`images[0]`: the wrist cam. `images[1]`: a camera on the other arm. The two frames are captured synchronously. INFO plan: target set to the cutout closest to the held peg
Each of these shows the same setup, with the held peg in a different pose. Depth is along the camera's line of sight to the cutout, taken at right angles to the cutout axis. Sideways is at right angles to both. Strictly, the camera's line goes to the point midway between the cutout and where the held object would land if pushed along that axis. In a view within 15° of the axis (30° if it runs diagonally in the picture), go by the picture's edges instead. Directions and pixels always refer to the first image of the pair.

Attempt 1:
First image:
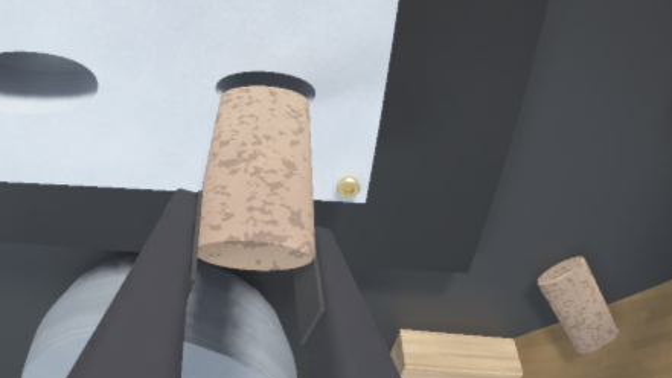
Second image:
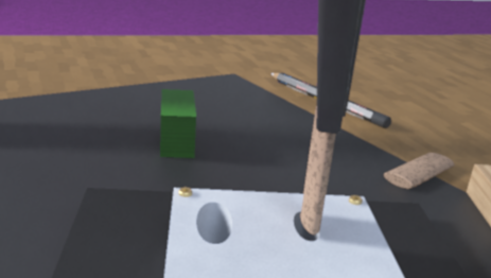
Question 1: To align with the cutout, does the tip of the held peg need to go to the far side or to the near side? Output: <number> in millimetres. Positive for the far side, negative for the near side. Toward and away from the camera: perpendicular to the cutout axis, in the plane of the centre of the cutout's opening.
-1.4

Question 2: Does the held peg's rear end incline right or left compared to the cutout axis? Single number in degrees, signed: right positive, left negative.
0

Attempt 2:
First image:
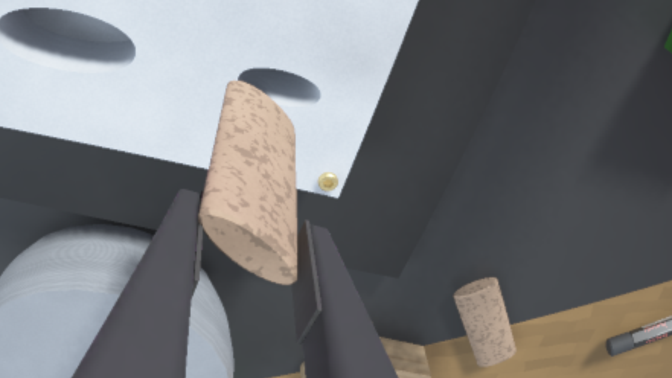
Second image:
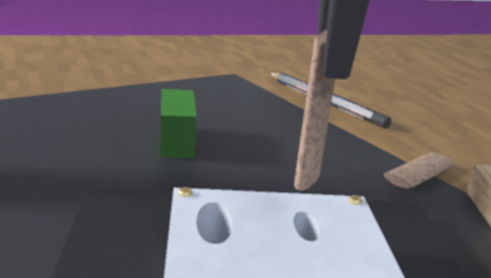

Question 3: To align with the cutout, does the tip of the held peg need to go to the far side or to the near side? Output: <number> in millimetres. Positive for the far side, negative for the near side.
6.7

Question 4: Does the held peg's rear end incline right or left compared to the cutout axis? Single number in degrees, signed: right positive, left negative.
-4

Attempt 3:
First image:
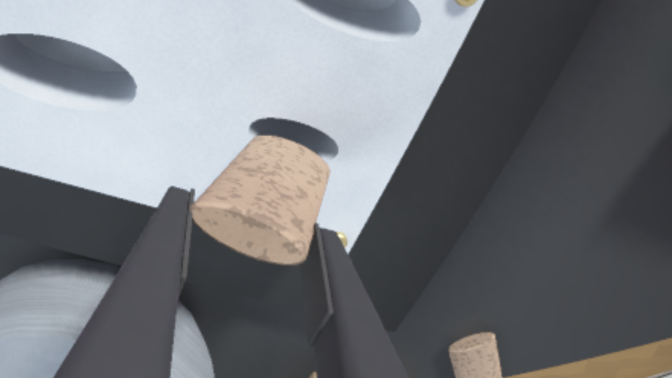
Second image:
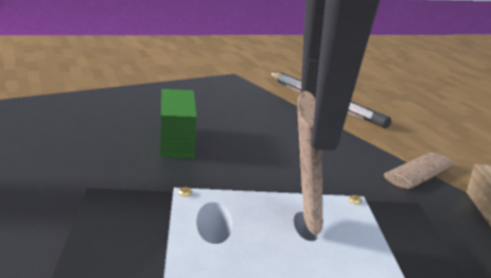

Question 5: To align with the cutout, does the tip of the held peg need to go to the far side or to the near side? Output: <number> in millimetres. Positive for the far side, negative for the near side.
-1.7

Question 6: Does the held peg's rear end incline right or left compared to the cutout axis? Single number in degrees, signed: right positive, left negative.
-9

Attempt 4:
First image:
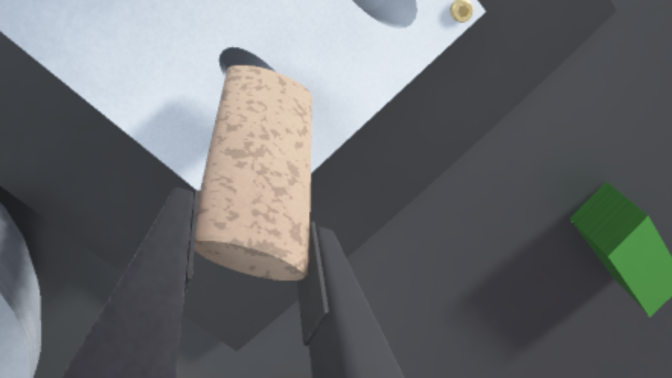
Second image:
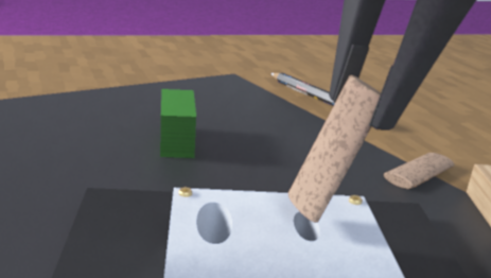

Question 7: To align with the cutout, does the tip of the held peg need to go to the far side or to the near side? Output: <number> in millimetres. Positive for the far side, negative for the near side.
1.3

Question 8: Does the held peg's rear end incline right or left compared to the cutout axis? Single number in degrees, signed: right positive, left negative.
-18

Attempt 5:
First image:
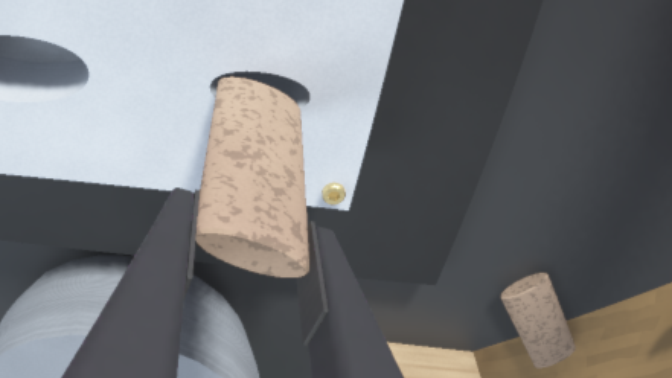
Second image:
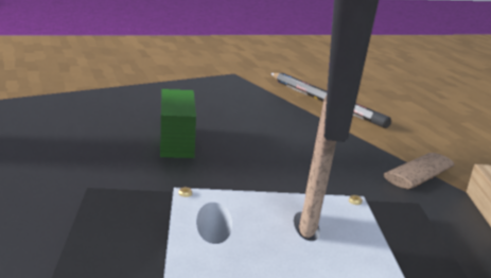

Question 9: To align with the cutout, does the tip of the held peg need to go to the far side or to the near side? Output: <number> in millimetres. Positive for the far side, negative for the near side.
-1.1

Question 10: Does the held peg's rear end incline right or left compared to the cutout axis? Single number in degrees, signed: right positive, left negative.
-2

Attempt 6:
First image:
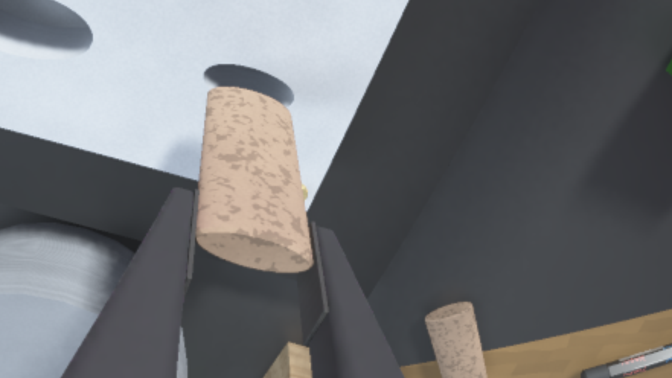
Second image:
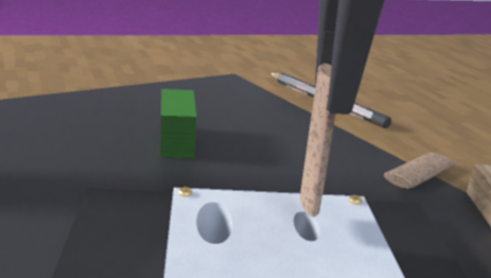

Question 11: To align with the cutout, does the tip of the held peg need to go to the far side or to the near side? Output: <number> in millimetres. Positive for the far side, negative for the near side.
0.0

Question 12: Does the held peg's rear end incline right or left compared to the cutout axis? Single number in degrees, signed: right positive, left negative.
0
